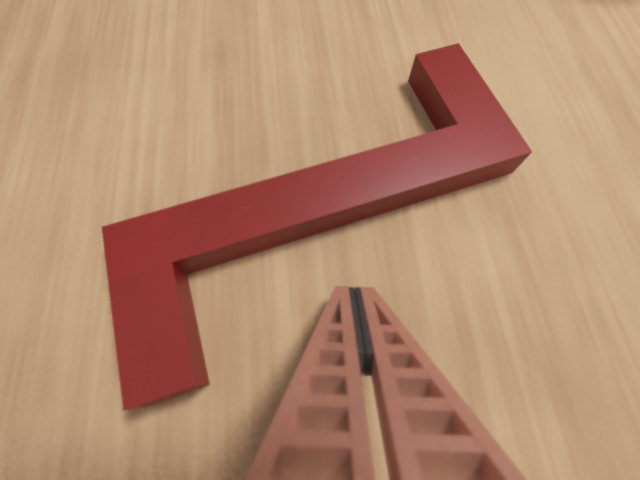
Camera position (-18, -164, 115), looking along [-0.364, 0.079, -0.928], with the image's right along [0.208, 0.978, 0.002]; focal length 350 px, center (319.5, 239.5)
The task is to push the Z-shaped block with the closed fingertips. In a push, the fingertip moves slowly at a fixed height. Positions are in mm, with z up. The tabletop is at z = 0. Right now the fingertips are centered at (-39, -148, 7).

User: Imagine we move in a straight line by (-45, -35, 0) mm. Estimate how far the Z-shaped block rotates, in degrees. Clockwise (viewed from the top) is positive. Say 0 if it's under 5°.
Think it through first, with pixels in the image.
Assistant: The push goes from (353, 296) to (225, 192).
In the image, it goes mostly left.
The center of mass is at (326, 197).
The push's line passes below the center of mass.
Pushing left, below the center of mass, turns it clockwise.
Answer: 16

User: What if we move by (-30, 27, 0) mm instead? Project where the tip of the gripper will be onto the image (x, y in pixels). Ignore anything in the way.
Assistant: (408, 196)

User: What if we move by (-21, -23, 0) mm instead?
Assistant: (270, 249)
